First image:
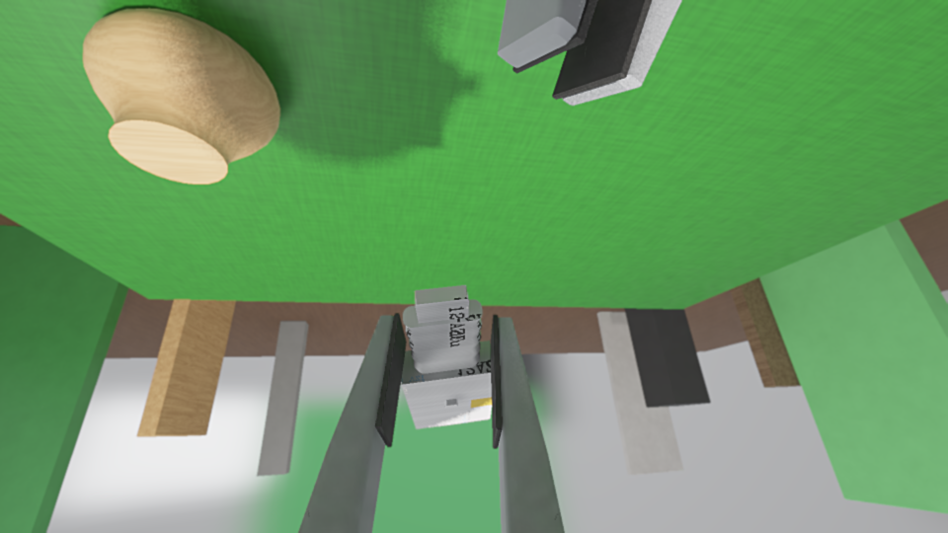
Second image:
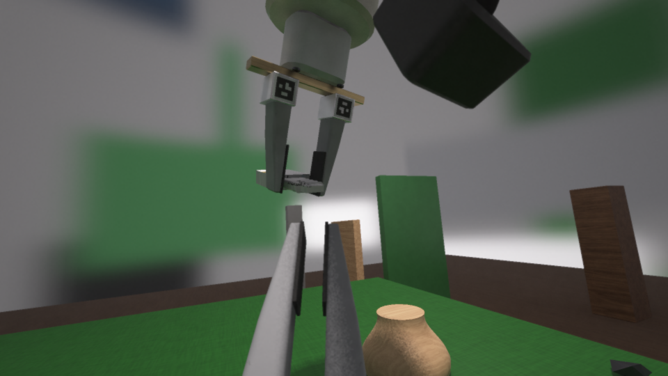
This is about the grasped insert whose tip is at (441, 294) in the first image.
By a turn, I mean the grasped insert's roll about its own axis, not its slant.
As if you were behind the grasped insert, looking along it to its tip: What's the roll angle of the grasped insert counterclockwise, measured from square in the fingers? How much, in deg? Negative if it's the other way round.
-8.8
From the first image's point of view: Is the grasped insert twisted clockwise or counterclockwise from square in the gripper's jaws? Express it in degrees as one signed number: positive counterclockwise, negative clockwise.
8.8
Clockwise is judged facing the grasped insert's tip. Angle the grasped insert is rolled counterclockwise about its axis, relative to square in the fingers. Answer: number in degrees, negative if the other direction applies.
8.8
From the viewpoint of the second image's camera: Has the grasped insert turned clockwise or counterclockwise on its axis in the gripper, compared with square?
counterclockwise
